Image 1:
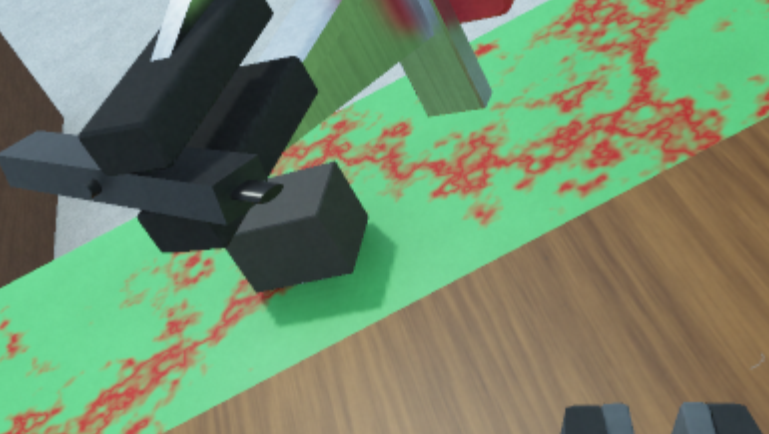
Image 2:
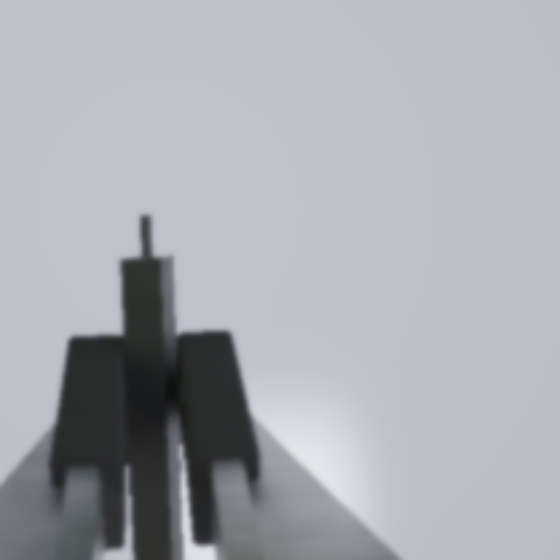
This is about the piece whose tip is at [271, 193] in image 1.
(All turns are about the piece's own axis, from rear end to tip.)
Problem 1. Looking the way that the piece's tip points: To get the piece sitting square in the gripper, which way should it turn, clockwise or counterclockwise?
Clockwise

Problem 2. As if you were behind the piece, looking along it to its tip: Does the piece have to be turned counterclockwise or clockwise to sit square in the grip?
Clockwise

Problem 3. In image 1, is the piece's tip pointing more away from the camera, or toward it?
Toward
